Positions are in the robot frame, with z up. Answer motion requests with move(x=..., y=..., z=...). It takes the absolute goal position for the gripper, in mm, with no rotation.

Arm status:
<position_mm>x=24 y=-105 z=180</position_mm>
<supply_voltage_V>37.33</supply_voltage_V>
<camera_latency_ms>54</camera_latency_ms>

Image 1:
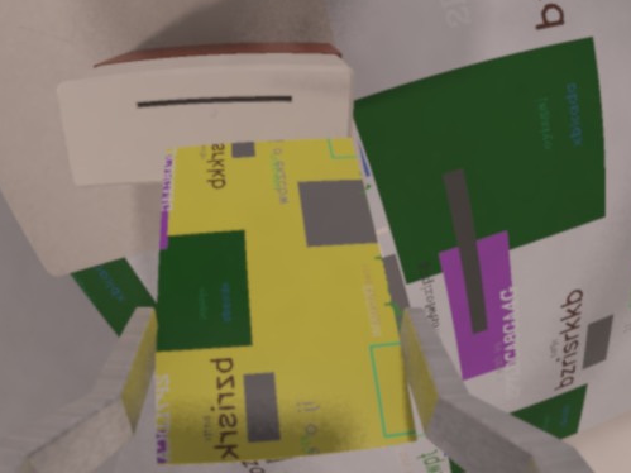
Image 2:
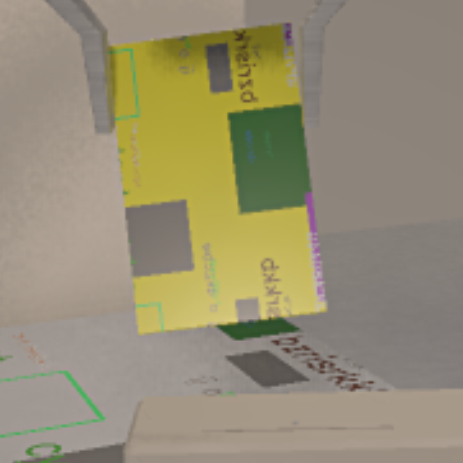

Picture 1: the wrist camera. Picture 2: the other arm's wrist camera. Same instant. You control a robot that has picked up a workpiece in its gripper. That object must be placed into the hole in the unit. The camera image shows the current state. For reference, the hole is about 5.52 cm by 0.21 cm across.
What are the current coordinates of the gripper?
x=24 y=-105 z=180
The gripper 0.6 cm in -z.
move(x=24, y=-105, z=174)
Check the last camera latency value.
54 ms
